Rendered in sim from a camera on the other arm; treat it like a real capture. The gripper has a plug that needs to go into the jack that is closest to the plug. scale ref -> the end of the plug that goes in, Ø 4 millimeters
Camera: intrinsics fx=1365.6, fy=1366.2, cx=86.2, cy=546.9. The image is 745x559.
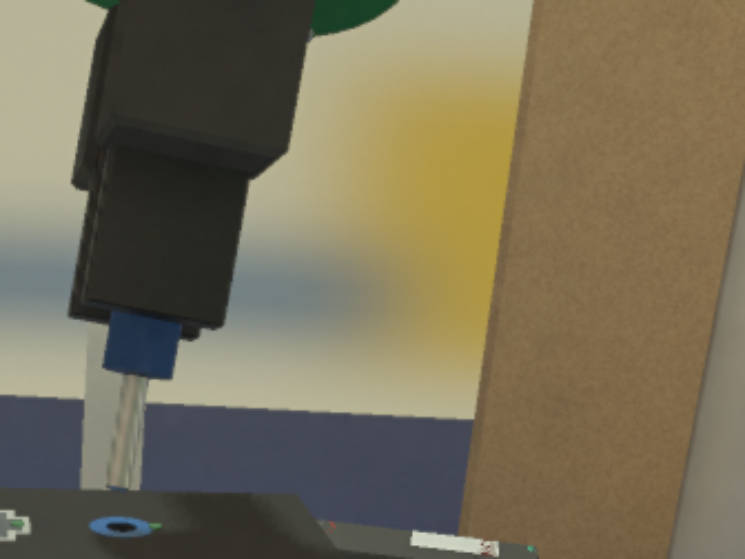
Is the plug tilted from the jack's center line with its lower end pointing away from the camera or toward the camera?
toward
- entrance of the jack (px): (121, 527)
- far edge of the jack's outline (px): (121, 522)
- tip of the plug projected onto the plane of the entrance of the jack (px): (114, 520)
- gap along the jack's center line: 4.8 mm
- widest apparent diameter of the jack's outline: 31 px
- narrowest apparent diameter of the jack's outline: 10 px

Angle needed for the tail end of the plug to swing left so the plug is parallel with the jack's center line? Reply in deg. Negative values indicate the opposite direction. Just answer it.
7

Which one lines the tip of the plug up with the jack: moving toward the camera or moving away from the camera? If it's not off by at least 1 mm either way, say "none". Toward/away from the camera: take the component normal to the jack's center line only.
toward
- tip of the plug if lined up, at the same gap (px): (122, 497)
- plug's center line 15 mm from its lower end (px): (133, 392)
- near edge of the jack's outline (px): (121, 532)
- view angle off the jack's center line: 72 degrees
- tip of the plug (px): (116, 490)
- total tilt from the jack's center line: 19 degrees
